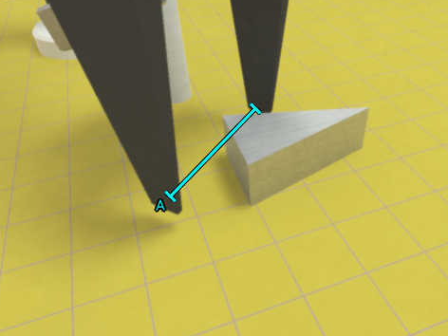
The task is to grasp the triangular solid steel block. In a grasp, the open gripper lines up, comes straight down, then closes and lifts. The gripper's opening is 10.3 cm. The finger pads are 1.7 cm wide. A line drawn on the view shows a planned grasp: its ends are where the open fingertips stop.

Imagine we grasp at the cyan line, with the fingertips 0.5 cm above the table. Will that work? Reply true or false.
false
